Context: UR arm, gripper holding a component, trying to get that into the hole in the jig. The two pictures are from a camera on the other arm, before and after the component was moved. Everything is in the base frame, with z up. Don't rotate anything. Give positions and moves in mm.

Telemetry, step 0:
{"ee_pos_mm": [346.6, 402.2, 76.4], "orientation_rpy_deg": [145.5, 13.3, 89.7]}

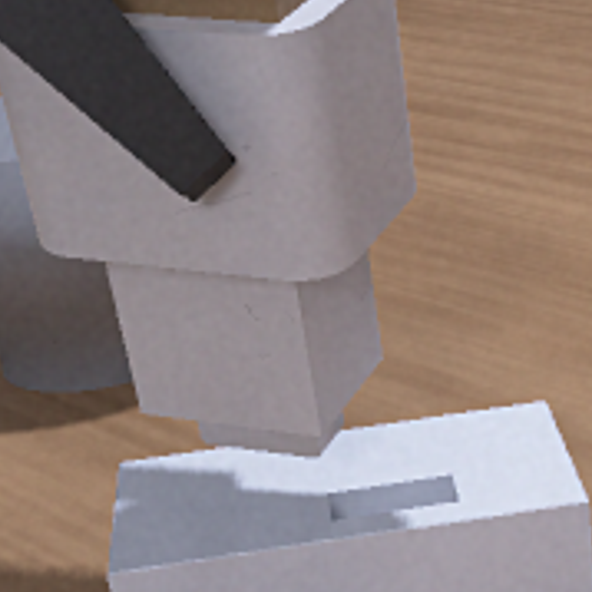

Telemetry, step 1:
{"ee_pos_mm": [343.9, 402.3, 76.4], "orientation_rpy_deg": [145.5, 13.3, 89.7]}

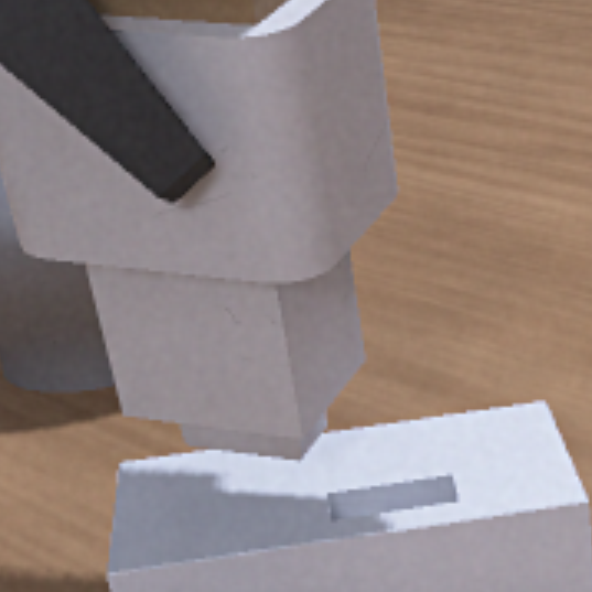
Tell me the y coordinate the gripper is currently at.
402.3
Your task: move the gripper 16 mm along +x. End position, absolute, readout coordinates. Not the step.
[359.9, 402.3, 76.4]
